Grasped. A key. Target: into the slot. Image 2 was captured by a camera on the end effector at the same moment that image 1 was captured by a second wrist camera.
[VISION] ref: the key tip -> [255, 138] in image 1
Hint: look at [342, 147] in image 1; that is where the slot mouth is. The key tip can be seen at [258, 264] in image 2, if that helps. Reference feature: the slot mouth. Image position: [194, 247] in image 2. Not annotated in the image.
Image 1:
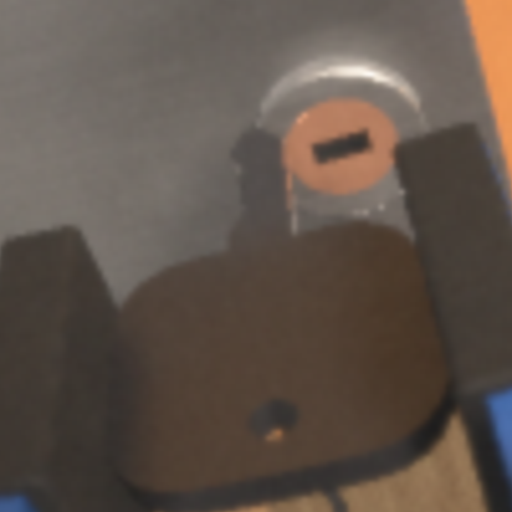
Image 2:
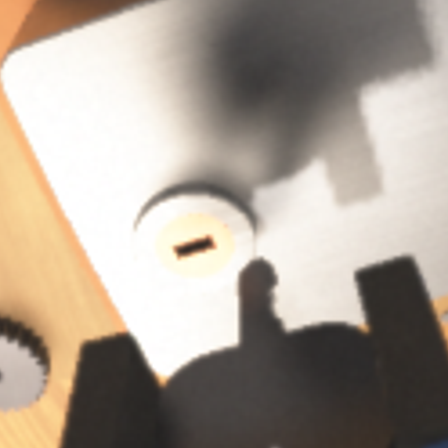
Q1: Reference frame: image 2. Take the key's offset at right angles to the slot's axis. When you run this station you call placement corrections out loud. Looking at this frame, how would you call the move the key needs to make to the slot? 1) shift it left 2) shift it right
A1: 1
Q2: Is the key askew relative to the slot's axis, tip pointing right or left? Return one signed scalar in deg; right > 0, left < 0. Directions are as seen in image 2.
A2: 2
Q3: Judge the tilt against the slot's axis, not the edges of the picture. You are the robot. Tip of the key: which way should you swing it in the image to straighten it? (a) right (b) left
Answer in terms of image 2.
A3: b
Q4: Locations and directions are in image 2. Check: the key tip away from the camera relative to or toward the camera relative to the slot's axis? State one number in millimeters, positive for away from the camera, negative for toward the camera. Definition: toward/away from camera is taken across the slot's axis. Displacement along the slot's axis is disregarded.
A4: 3
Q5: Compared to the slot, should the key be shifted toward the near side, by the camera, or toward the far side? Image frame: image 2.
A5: Toward the near side, 3 mm.
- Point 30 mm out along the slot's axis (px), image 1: [368, 321]
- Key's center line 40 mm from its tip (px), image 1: [278, 419]
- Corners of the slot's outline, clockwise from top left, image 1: [310, 144], [367, 128], [373, 149], [317, 165]
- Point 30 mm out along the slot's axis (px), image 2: [198, 390]
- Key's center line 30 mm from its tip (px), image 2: [269, 401]
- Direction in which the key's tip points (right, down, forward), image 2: [-0.05, -0.33, 0.94]
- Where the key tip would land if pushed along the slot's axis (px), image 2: [257, 256]
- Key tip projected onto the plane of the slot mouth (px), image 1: [255, 129]
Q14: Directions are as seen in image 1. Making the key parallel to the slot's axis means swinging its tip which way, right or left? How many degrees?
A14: Right, 2 degrees
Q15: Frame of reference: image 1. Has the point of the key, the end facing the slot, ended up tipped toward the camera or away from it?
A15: Toward the camera
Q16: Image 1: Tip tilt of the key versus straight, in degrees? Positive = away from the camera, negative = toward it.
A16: -4°
